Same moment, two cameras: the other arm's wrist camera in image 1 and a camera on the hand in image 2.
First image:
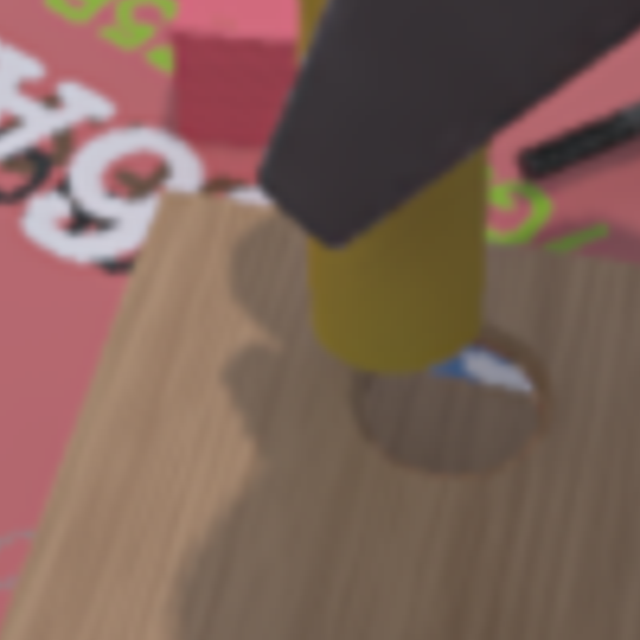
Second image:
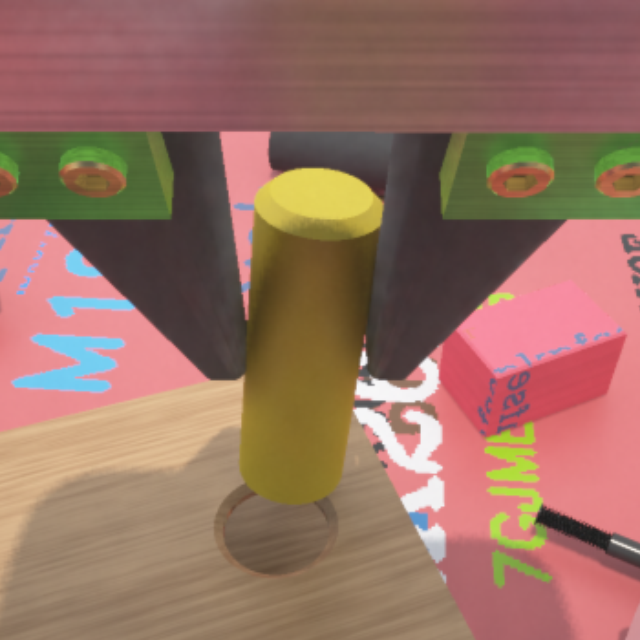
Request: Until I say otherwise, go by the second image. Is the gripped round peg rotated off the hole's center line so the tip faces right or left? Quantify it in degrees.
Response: 5° left

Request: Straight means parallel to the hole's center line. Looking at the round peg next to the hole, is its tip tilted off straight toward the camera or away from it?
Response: Its tip is tilted off toward the camera.

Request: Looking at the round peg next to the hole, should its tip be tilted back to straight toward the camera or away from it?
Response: Its tip should be tilted back away from the camera.

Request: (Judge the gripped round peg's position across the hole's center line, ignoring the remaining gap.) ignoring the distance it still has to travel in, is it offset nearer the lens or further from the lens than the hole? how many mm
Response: further from the lens, 8.4 mm

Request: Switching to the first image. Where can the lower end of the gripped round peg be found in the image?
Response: (396, 326)

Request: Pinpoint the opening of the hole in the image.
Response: (452, 396)

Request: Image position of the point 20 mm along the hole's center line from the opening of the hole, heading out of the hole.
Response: (462, 273)

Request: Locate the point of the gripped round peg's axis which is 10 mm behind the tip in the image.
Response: (396, 256)

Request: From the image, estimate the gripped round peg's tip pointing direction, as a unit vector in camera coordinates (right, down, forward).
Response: [0.05, 0.66, 0.75]

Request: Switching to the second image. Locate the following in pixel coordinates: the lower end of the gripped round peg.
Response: (290, 473)

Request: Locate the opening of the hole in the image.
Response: (276, 524)

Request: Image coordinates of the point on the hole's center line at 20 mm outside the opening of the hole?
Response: (273, 451)

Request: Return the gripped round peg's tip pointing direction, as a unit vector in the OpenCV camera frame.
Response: [-0.09, 0.76, 0.65]

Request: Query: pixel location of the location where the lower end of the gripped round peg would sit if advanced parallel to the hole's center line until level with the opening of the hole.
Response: (290, 486)

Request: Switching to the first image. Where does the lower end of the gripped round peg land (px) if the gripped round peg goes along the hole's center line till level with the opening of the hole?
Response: (395, 349)

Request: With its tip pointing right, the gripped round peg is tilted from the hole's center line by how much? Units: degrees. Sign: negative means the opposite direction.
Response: +2

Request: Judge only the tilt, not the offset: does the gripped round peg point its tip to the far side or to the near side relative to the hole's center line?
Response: Near side

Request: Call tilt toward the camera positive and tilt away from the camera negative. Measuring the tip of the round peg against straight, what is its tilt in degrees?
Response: +7°
